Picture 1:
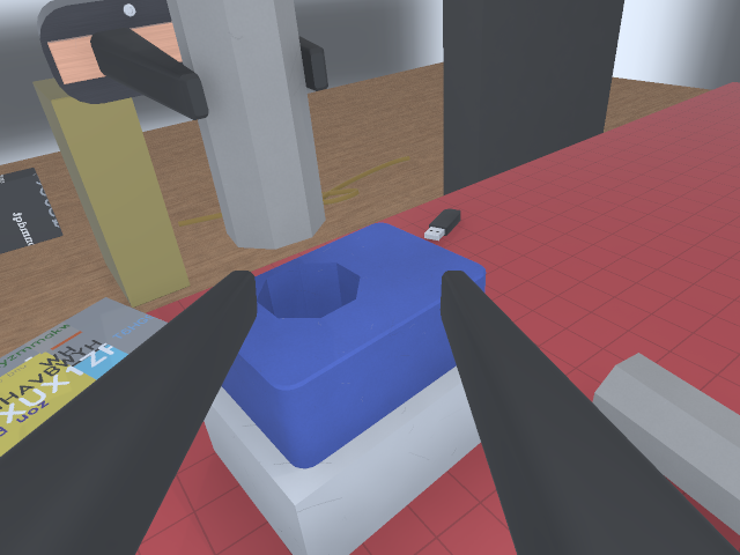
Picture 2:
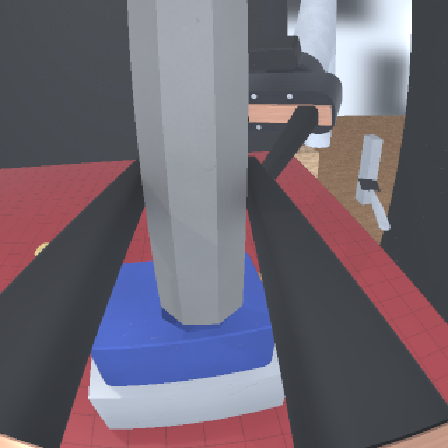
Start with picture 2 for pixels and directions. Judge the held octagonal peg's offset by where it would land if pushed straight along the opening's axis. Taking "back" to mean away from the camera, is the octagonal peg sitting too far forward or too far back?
too far forward

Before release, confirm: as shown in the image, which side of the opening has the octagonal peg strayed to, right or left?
Right

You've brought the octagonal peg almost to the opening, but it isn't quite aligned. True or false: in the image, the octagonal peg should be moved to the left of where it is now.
True
